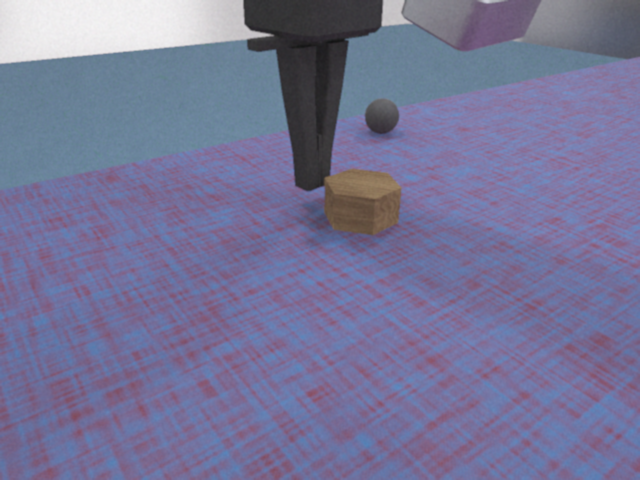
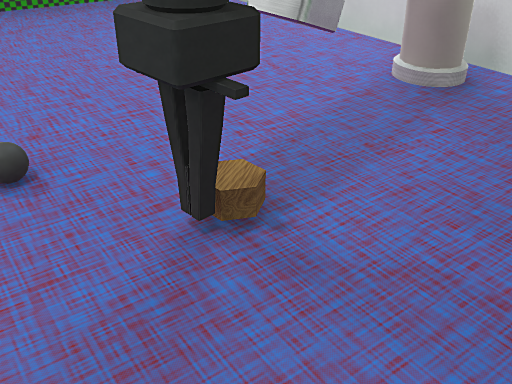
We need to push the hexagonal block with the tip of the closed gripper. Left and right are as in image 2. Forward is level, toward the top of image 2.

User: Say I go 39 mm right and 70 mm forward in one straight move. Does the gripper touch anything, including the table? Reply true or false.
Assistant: true
